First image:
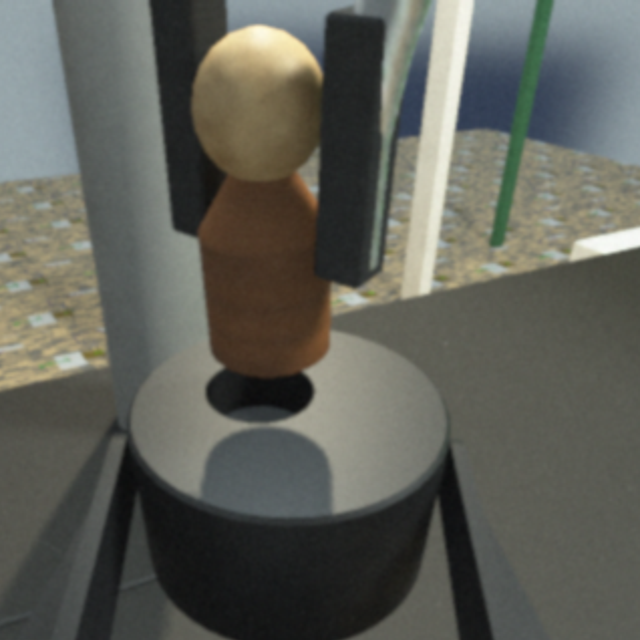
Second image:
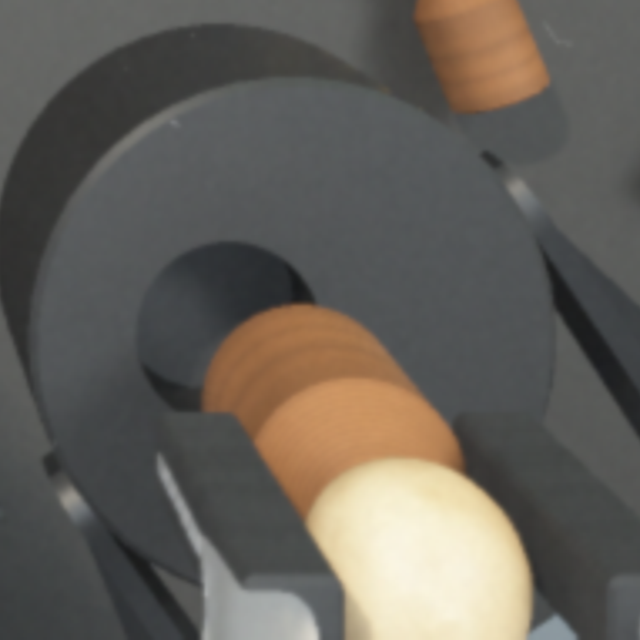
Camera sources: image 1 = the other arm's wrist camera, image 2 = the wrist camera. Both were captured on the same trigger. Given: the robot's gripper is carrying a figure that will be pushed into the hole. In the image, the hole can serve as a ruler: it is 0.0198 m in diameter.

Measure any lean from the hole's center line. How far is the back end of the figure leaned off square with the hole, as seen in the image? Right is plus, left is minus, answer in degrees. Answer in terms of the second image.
-2°
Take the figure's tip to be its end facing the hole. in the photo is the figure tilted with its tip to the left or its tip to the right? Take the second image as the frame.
right
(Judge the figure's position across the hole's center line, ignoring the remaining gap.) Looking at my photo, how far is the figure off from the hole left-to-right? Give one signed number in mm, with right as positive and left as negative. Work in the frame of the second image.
+4 mm
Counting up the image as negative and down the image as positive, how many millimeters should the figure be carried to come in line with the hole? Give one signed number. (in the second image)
-2 mm
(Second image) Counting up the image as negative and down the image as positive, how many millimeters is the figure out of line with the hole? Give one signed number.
+2 mm
